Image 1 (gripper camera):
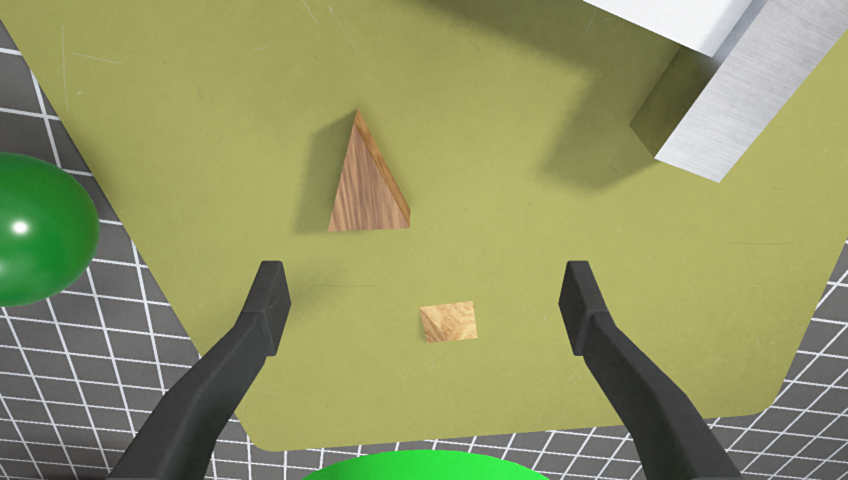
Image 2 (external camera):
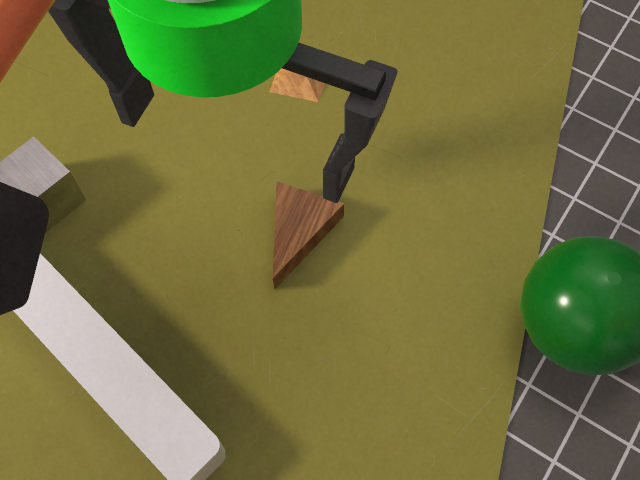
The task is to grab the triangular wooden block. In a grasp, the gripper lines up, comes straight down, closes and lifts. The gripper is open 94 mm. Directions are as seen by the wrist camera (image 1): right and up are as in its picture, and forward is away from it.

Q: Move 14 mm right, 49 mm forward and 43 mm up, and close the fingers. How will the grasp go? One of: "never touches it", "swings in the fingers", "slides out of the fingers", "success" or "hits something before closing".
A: hits something before closing

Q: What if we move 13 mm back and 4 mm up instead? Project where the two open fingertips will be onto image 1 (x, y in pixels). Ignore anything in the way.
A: (276, 272) and (572, 272)

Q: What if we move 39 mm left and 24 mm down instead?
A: (174, 352) and (449, 352)

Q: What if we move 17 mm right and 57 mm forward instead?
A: (358, 272) and (565, 272)

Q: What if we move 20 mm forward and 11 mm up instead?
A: (301, 249) and (547, 248)

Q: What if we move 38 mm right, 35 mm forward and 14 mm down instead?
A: (403, 310) and (631, 310)

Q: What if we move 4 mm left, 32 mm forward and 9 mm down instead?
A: (298, 299) and (530, 299)

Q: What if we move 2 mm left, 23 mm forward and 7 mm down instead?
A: (297, 297) and (540, 296)
